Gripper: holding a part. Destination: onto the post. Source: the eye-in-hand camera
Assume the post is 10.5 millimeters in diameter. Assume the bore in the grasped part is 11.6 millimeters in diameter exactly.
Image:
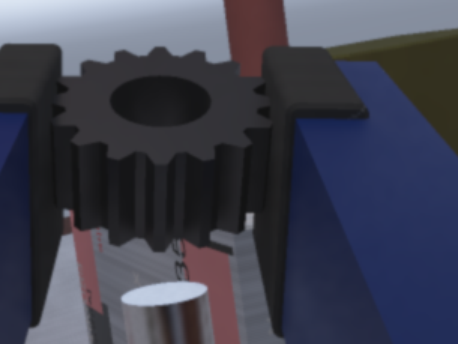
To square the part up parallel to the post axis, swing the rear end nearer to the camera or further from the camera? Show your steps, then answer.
If it were straight, the part would be seen about 82° from end-on
It's seen about 55° from end-on
Its rear end leans 82 - 55 = 27° nearer to the camera, so its bottom points further from the camera
Answer: Further

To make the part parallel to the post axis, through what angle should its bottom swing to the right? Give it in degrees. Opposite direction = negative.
7
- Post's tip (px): [163, 293]
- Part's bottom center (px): [158, 183]
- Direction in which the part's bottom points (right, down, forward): [0.04, 0.83, 0.55]
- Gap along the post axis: 13.4 mm
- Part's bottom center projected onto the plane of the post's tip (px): [173, 290]
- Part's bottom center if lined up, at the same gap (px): [148, 185]
